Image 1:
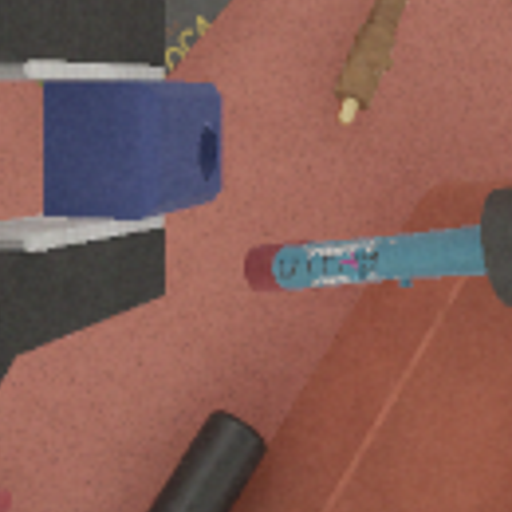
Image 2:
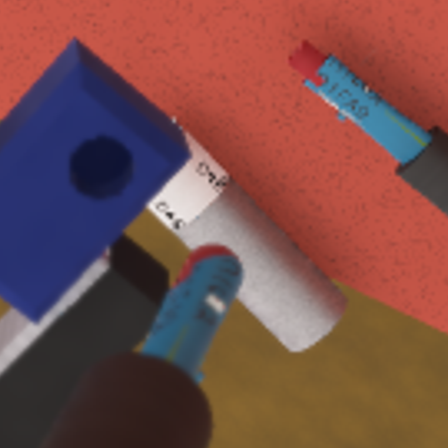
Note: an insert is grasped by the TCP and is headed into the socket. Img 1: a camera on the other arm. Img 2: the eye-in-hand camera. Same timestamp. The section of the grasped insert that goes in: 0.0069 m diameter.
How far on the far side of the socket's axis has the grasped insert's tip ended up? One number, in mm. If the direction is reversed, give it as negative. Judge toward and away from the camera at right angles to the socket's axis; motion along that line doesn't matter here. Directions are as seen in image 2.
+13.7
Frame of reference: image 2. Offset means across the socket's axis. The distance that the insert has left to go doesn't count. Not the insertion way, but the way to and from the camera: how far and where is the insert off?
13.7 mm too far from the camera
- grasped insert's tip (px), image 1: (256, 269)
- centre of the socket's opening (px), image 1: (208, 152)
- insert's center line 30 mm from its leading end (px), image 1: (449, 252)
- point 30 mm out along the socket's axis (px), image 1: (415, 156)
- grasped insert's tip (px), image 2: (214, 269)
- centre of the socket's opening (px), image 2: (101, 168)
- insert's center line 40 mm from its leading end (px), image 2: (135, 428)
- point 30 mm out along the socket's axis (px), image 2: (116, 246)
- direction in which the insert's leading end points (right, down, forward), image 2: [0.33, -0.44, 0.84]
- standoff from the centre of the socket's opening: 7.2 mm
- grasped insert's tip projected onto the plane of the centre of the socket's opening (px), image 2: (208, 250)
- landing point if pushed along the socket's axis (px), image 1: (210, 267)
